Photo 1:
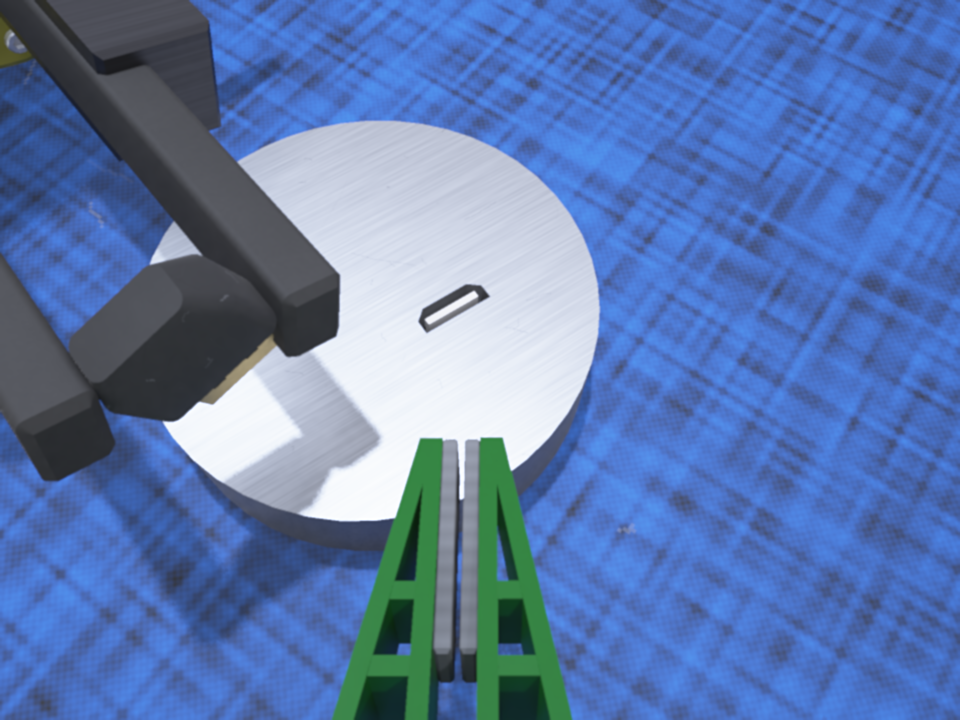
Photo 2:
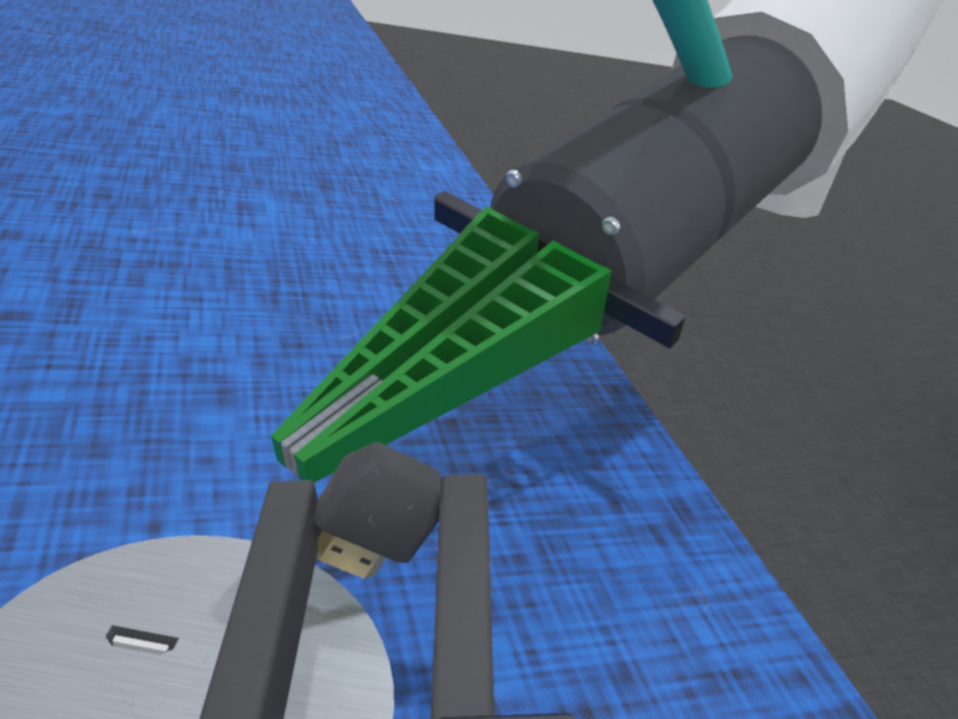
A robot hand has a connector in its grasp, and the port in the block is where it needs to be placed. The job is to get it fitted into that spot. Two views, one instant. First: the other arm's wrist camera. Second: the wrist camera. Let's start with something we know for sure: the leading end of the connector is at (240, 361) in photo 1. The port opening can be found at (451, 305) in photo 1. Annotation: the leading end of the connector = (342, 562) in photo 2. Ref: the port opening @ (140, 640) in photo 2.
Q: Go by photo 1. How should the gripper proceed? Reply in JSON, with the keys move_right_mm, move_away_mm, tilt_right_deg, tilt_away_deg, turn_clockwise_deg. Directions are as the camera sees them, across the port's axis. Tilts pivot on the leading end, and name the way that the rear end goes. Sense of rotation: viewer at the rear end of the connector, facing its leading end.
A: {"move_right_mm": 35.5, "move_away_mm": 17.3, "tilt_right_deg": 17, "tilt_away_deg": 13, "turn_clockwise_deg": 5}
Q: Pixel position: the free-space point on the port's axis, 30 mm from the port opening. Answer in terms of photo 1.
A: (448, 209)
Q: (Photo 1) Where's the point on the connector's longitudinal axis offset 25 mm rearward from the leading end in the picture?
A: (133, 325)
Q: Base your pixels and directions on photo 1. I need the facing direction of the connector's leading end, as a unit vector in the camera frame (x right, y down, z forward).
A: [0.21, 0.16, 0.96]
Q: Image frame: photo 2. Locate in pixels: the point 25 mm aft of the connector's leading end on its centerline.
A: (402, 472)
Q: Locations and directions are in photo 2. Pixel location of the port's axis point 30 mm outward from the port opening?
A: (135, 537)
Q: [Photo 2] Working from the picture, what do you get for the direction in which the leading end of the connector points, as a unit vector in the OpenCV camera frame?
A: [-0.52, 0.77, 0.38]
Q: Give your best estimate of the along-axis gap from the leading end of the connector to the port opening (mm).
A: 28.6 mm
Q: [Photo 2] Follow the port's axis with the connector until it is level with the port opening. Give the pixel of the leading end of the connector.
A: (329, 655)
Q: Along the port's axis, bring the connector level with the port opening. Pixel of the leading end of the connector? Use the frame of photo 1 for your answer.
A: (280, 433)
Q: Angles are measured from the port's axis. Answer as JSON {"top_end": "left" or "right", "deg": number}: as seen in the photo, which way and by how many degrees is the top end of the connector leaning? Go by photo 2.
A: {"top_end": "right", "deg": 21}
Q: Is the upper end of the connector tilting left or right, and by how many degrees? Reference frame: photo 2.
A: Right, 21 degrees
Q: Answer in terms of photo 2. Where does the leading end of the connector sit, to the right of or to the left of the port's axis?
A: right
